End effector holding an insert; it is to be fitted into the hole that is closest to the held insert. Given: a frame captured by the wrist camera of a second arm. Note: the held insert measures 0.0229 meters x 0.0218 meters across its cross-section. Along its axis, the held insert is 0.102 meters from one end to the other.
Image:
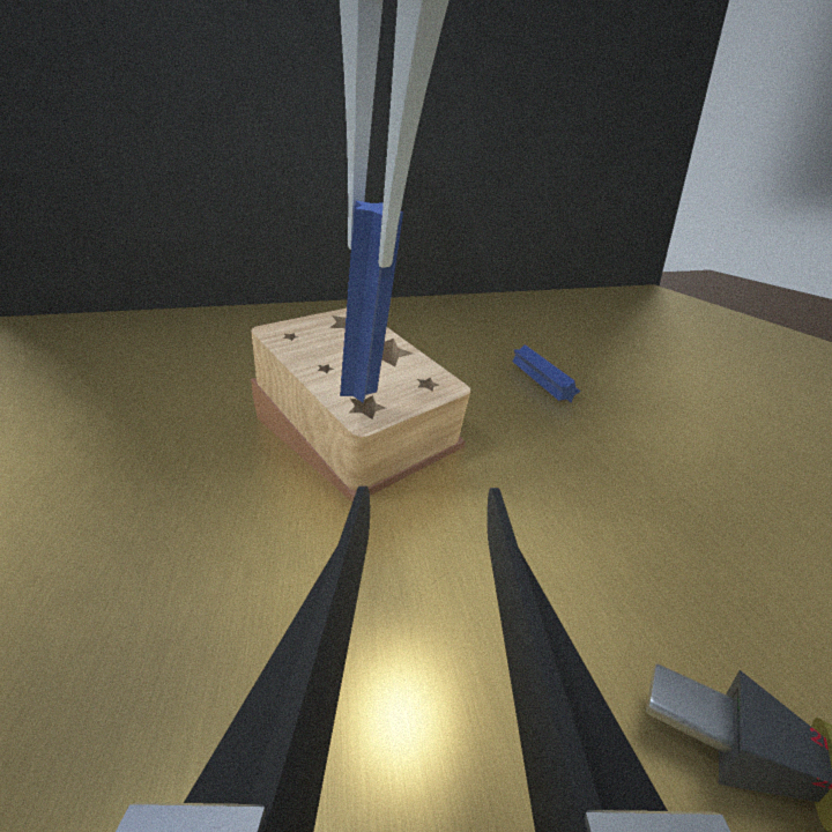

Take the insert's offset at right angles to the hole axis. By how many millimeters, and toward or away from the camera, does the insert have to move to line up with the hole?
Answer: 10.5 mm away from the camera.

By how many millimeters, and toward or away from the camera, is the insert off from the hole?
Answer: 10.5 mm toward the camera.

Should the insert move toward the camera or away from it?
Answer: away

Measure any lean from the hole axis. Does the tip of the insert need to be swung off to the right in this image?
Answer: Yes.

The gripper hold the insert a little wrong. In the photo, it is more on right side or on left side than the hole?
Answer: Left side
